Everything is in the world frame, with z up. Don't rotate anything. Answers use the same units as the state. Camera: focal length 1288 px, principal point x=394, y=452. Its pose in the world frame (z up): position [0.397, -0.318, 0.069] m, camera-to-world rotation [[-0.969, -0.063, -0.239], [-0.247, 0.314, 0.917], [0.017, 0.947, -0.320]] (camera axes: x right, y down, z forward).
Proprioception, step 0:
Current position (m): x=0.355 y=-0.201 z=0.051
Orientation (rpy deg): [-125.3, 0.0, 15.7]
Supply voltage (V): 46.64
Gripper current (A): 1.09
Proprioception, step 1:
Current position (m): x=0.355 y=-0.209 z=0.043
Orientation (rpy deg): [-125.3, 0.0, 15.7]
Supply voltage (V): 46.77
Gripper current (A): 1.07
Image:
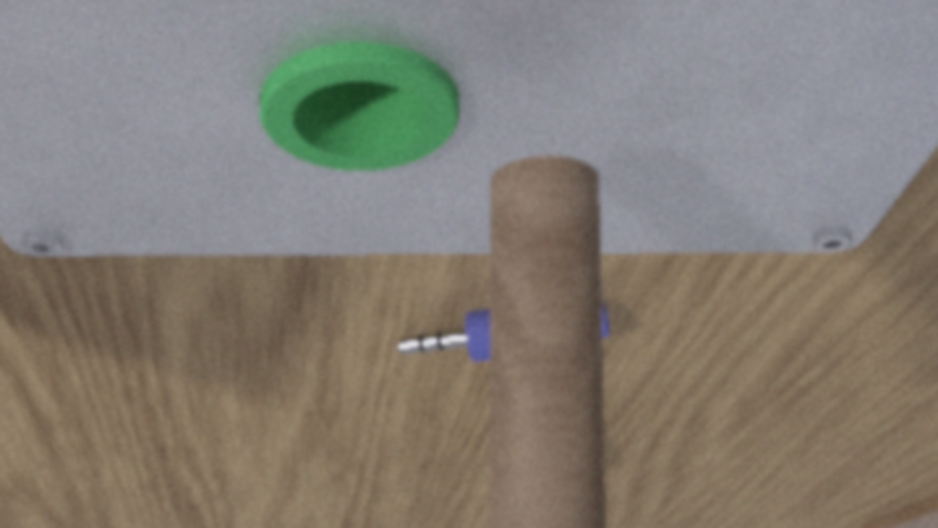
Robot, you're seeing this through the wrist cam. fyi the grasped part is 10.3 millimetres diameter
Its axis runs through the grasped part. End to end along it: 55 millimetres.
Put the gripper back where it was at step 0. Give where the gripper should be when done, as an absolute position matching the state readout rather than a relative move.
x=0.355 y=-0.201 z=0.051

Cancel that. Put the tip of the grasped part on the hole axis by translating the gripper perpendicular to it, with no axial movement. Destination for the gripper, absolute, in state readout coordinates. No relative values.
x=0.371 y=-0.202 z=0.043
